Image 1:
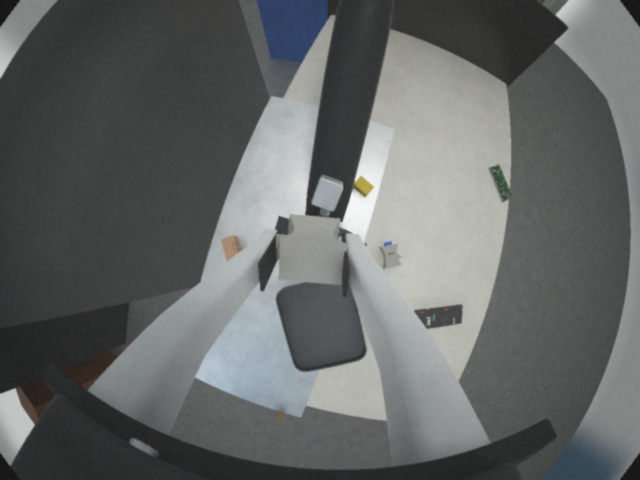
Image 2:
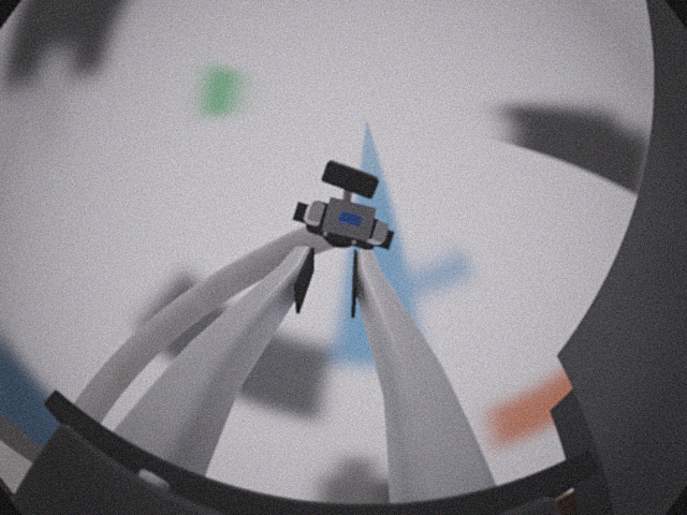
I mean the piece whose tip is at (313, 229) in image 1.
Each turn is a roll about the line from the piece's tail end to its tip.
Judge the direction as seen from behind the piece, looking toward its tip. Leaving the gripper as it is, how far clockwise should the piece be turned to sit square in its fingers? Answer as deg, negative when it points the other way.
-4
